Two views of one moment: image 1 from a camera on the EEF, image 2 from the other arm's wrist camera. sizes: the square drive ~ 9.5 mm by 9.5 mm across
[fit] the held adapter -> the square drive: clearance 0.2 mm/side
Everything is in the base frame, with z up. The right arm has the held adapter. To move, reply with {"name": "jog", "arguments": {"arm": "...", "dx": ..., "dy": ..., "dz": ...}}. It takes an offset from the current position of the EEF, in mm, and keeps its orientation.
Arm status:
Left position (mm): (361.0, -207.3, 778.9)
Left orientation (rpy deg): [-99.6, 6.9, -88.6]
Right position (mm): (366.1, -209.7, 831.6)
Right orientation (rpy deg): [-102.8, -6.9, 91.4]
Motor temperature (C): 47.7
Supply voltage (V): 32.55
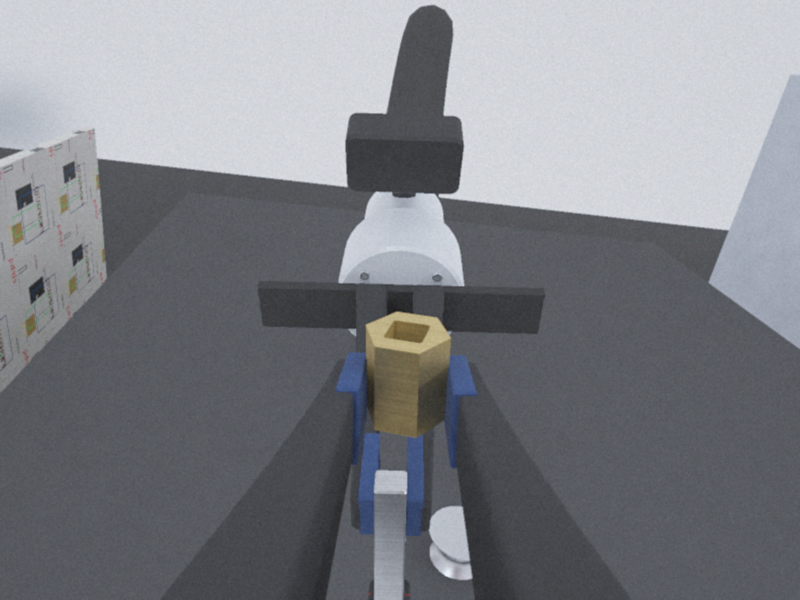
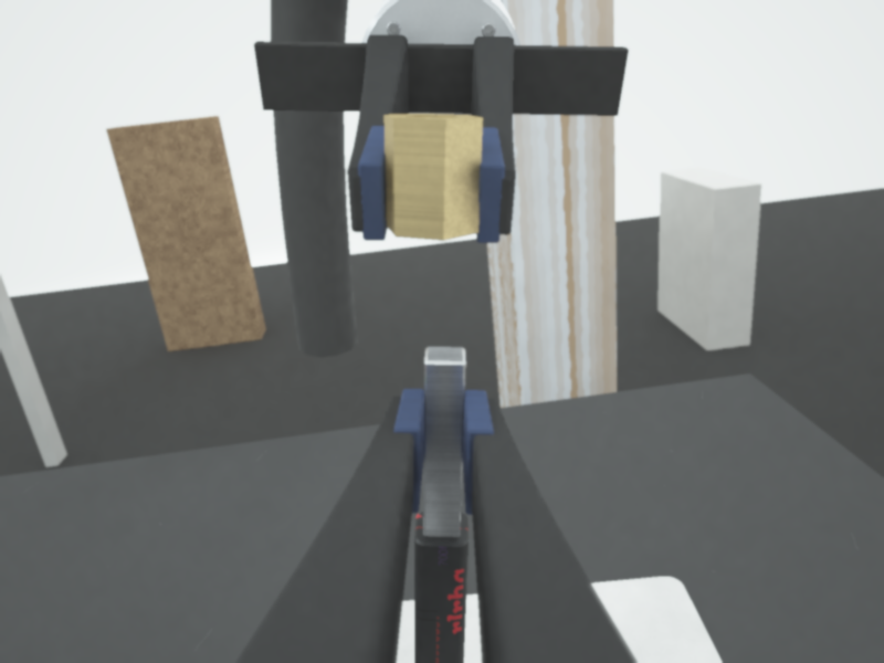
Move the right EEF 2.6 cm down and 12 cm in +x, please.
{"name": "jog", "arguments": {"arm": "right", "dx": 120.0, "dy": 0.0, "dz": -26.0}}
